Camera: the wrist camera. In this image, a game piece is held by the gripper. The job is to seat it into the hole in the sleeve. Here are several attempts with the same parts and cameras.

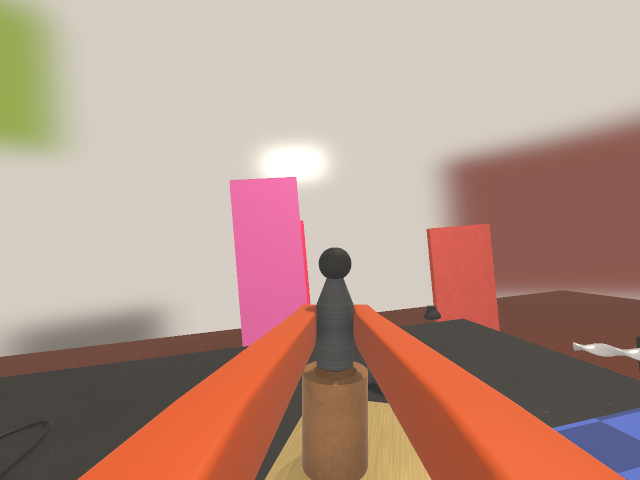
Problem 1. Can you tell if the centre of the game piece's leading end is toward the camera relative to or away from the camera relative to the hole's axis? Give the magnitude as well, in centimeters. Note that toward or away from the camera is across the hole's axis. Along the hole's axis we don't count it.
0.0 cm
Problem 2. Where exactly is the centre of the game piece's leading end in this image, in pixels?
(335, 364)
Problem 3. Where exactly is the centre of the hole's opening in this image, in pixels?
(335, 370)
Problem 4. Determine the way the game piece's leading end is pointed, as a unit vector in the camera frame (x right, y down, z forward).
[0.00, 1.00, 0.00]

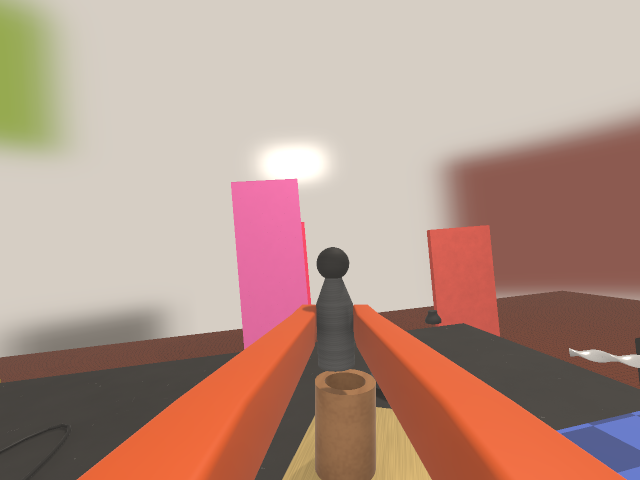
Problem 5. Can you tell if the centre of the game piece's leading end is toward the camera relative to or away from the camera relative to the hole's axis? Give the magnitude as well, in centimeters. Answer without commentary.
1.1 cm toward
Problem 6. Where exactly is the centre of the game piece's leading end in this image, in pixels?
(336, 365)
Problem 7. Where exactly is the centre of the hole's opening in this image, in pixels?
(345, 380)
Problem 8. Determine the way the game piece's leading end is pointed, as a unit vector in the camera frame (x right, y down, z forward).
[0.04, 1.00, -0.02]

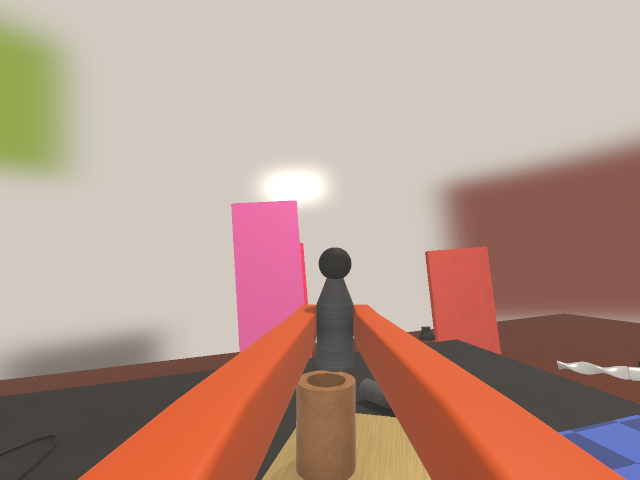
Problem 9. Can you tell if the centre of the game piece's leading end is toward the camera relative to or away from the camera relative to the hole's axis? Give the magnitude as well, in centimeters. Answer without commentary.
1.7 cm toward
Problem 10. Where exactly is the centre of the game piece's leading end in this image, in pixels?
(335, 364)
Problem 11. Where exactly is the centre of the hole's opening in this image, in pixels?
(326, 379)
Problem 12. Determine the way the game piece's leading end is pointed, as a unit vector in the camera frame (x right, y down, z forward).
[0.00, 1.00, 0.00]

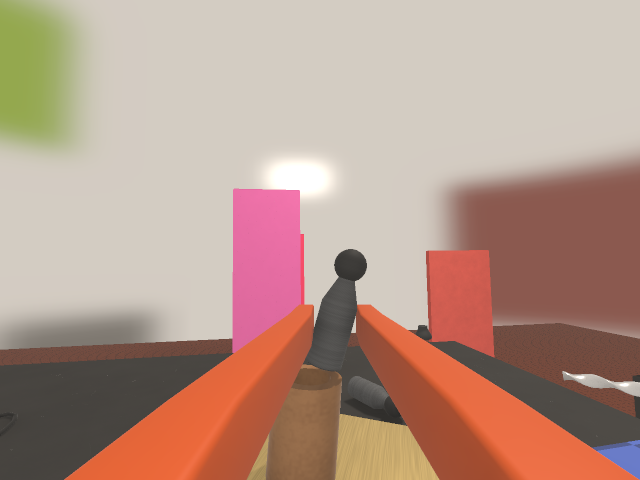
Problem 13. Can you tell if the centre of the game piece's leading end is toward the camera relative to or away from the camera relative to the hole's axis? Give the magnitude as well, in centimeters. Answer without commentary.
0.4 cm away
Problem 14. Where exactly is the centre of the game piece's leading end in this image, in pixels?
(323, 363)
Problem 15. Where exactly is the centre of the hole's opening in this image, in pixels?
(308, 376)
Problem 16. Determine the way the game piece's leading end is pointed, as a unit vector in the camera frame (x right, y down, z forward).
[-0.27, 0.96, -0.05]

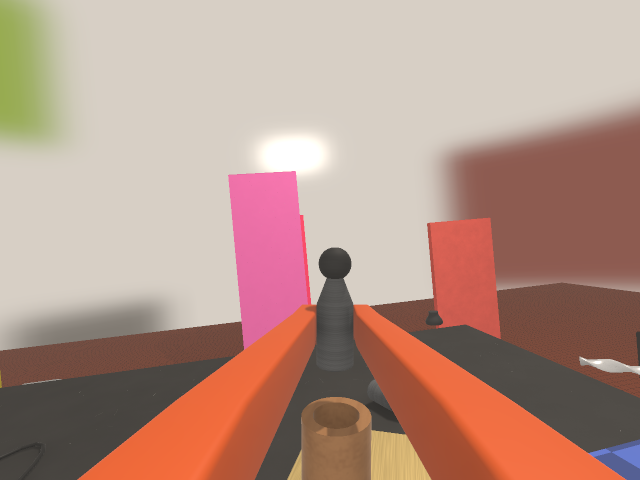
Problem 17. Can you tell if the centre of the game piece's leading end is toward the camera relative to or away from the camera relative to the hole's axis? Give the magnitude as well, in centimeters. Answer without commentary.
0.8 cm away
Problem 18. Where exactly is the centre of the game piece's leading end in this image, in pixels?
(335, 364)
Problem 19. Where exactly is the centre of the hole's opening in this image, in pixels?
(336, 414)
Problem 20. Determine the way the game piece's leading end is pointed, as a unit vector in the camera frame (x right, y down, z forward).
[0.00, 1.00, 0.00]

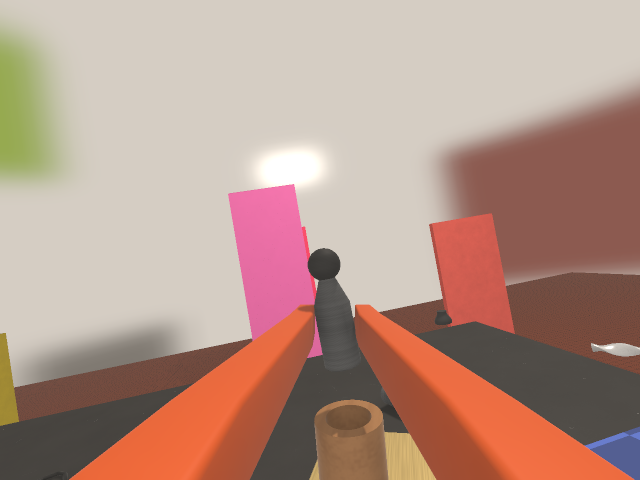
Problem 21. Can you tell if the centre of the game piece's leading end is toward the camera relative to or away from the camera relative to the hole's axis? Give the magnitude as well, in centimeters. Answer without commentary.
0.5 cm away
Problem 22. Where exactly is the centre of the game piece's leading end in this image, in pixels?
(343, 364)
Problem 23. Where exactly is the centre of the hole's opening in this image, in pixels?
(348, 416)
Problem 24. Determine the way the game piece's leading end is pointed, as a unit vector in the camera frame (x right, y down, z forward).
[0.19, 0.98, -0.01]

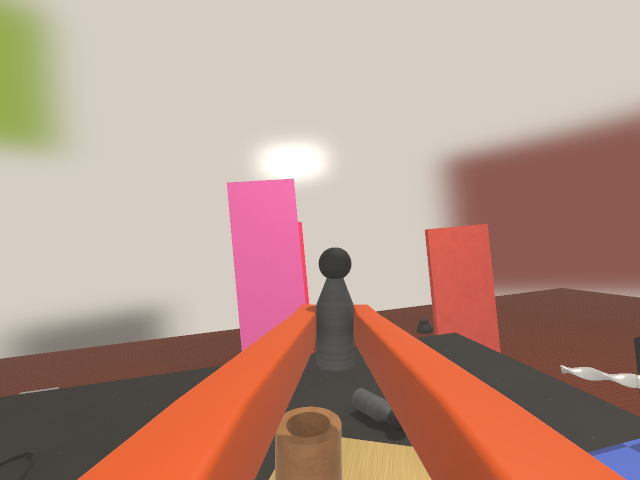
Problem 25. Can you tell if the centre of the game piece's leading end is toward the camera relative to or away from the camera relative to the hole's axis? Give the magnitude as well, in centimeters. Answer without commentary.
0.1 cm away
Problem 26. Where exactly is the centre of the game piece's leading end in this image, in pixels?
(335, 364)
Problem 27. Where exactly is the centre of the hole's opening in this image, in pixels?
(308, 423)
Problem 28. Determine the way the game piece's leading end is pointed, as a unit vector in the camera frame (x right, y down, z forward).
[0.00, 1.00, 0.00]

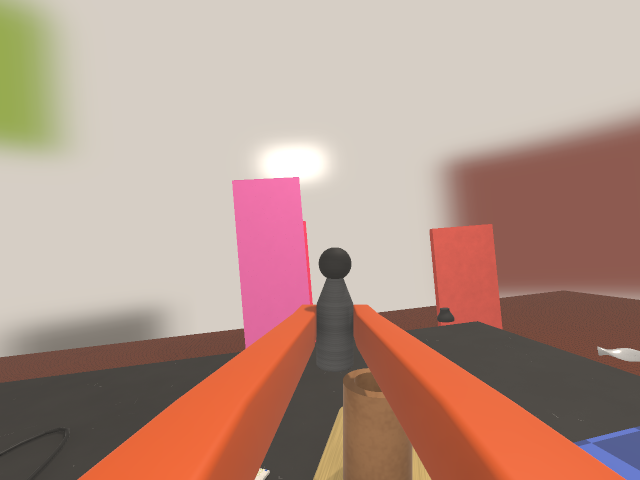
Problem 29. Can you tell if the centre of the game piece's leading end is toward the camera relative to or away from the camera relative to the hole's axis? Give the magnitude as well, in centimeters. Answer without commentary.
0.4 cm away
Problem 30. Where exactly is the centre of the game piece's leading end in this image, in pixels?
(335, 364)
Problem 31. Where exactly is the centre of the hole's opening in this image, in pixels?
(377, 381)
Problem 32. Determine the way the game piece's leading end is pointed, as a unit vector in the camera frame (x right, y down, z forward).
[0.00, 1.00, 0.00]
